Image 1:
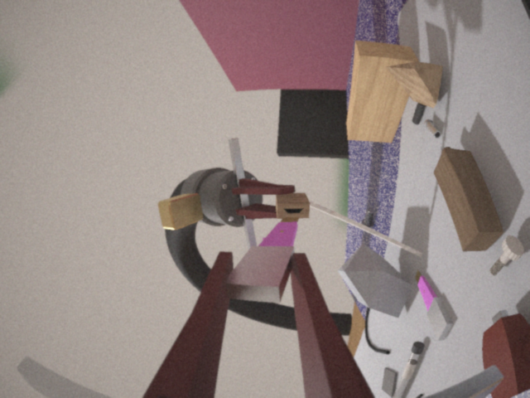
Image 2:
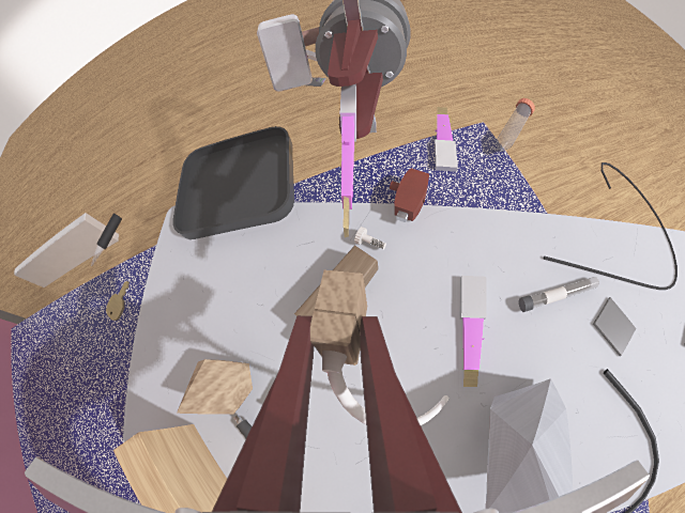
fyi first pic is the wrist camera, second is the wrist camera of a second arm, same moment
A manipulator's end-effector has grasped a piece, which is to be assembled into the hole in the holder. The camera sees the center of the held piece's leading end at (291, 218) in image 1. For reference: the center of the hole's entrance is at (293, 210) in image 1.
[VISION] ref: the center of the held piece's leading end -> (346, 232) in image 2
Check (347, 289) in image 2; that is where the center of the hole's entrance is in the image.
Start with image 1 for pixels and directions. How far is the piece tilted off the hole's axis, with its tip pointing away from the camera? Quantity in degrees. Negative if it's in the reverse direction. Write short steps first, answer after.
Tip at (291, 218)
50 mm back along its center line: (274, 250)
If it were straight, that would be at (302, 262)
The difference has a component of 15.8 px nearer to the camera
At about 1.69 px/mm, that's 15.8 / 1.69 = 9.3 mm
Its back end leans asin(9.3 / 50) = 11° that way, so its tip points further from the camera
So: 11

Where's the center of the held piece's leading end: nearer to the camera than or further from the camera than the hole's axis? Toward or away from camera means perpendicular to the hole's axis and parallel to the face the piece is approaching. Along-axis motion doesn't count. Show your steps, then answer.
Image 1: tip at (291, 218), hole at (293, 210)
Image 2: tip at (346, 232), hole at (347, 289)
Let g be the gap along the axis, d the offset away from image 1's camera, and s the offset to the right in image 1
s ≈ -2.9 mm
In image 1 it looks 4.5 mm out along the axis: 0.42 g + 0.91 d + 0.02 s = 4.5
In image 2 it looks 21.0 mm out along the axis: 0.9 g - 0.03 d - 0.44 s = 21.0
Solving: g = 21.7 mm, d = -5.0 mm
So: nearer

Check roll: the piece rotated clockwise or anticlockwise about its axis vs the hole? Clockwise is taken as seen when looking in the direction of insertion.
anticlockwise

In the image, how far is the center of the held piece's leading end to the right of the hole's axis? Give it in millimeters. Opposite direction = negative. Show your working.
Tip at (291, 218), hole at (293, 210)
Gap along the axis ≈ 21.9 mm
Pushed straight in, it lands at (288, 206)
Its miss has a component of 3.8 px to the left
Scale that way ≈ 1.32 px/mm
Offset = 3.8 / 1.32 = 2.9 mm
So: -2.9

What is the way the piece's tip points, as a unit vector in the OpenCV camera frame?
[0.26, -0.23, 0.94]

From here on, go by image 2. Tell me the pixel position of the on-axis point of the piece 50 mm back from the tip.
(348, 132)

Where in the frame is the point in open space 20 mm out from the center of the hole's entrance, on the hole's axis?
(356, 243)

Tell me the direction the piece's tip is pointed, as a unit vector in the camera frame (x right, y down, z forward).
[-0.02, 0.95, -0.31]

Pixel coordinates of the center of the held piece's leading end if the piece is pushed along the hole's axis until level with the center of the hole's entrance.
(334, 282)
